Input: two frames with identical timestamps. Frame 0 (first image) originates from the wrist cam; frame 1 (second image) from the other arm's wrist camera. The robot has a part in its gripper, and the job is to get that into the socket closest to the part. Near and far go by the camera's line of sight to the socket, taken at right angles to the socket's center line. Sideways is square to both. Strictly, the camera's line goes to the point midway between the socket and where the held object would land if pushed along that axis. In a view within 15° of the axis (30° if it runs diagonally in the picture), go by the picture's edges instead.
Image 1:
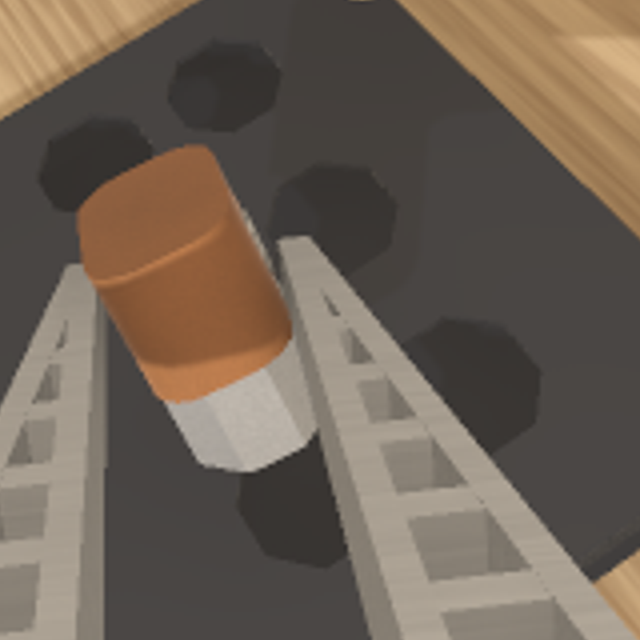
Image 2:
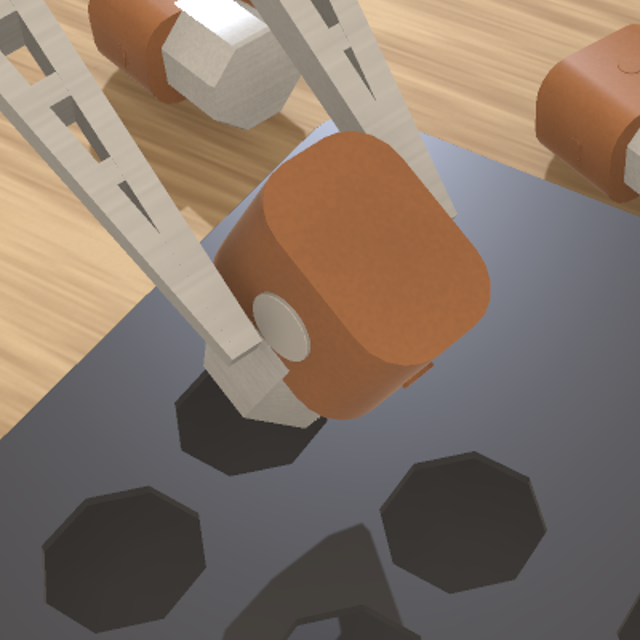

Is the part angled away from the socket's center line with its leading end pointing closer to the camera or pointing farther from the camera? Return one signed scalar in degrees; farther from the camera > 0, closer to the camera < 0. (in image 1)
-31

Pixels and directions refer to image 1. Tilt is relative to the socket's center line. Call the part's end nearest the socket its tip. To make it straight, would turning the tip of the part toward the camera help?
No

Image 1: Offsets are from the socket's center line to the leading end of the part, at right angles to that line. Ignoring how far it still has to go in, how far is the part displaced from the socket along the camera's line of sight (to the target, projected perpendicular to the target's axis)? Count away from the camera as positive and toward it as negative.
+6 mm

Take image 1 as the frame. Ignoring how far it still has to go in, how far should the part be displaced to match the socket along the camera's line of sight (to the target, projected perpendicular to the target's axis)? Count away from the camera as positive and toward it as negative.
-6 mm
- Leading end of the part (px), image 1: (263,416)
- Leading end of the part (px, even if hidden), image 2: (278,352)
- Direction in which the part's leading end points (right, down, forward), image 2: [-0.40, 0.43, 0.81]

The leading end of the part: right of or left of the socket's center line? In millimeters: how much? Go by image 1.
Left, 2 mm

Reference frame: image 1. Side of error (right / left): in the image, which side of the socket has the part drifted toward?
Left
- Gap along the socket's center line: 16 mm
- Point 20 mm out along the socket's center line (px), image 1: (289,440)
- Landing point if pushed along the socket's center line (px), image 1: (282,457)
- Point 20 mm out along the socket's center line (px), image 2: (234,322)
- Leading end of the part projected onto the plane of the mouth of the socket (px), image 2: (289,425)
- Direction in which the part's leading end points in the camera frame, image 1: [0.43, 0.84, 0.32]
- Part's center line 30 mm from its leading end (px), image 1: (174,251)
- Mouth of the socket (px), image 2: (250,411)

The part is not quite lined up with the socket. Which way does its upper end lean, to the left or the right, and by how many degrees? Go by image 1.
To the left, 4°
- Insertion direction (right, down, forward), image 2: [0.03, 0.72, 0.69]
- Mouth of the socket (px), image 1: (310,489)

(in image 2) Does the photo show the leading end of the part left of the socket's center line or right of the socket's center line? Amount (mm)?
Right, 5 mm
